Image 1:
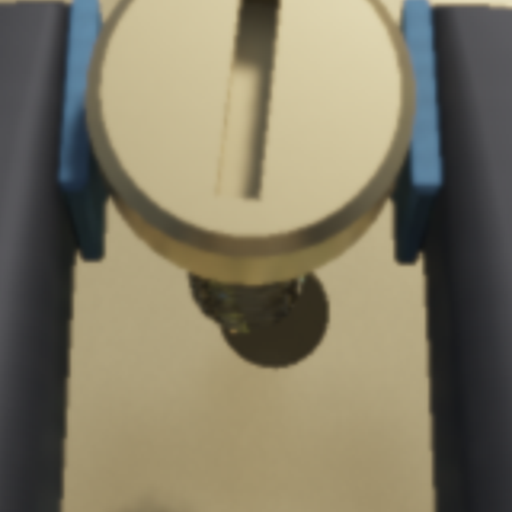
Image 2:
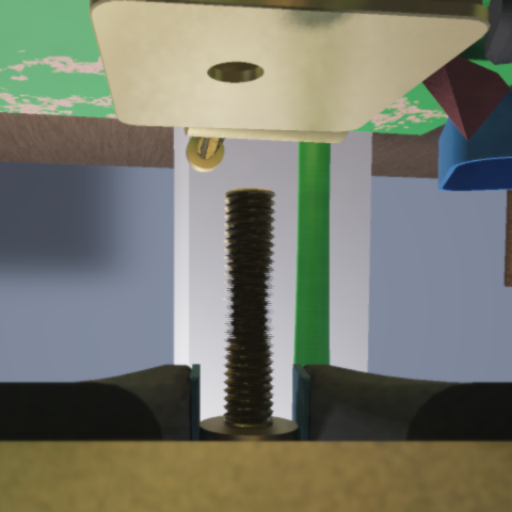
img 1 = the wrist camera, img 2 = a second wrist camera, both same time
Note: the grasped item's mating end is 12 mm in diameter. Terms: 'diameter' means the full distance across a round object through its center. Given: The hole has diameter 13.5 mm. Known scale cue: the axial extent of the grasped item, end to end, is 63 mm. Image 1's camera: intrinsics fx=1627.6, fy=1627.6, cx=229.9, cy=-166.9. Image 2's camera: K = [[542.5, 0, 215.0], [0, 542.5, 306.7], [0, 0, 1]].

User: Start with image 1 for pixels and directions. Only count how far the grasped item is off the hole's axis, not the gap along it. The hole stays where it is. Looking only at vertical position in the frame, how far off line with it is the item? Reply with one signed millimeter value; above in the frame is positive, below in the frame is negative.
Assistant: -3 mm
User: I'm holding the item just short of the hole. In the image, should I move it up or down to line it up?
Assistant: up
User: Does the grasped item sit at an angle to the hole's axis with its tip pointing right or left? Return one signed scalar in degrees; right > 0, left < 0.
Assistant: 0
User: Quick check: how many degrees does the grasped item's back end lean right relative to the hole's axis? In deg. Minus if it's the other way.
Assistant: 0
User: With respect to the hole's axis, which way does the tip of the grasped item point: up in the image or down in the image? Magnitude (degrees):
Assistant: 3° up
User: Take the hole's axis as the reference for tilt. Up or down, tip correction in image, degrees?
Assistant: Down 3°
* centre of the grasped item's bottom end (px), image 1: [245, 274]
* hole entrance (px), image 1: [273, 310]
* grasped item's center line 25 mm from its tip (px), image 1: [246, 217]
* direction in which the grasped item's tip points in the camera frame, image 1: [0.00, 0.45, 0.89]
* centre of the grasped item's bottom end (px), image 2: [249, 192]
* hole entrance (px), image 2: [235, 72]
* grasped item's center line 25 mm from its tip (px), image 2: [249, 301]
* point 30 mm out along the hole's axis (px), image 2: [234, 202]
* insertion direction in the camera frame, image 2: [0.00, -1.00, -0.06]
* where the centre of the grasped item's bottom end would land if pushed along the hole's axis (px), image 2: [250, 67]
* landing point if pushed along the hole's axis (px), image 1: [244, 336]
